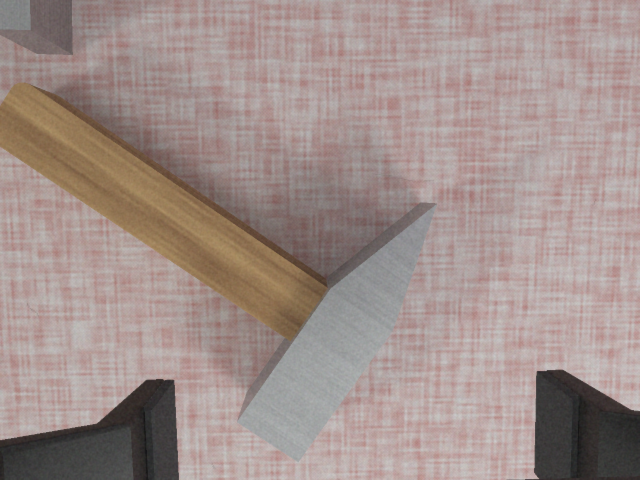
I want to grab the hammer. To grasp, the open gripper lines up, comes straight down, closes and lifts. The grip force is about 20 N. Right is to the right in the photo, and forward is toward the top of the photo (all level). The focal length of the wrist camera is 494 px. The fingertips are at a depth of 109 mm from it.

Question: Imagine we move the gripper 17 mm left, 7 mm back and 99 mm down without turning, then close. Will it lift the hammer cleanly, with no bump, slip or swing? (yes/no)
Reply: no

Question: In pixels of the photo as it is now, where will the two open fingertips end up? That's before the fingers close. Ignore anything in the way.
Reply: (200, 335) and (388, 330)

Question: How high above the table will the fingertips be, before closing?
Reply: 21 mm

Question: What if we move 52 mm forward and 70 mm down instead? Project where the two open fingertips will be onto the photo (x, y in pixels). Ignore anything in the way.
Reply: (227, 193) and (451, 189)
